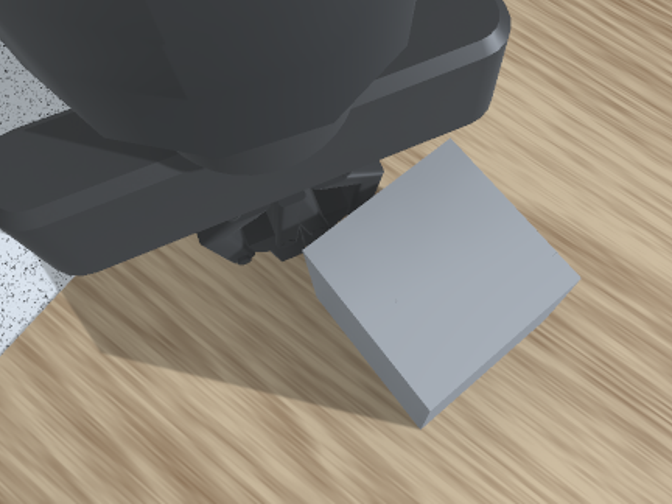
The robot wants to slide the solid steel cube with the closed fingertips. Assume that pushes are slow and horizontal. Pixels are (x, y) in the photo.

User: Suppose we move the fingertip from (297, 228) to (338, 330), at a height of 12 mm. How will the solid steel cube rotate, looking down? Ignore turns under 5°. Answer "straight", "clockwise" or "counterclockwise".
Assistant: counterclockwise
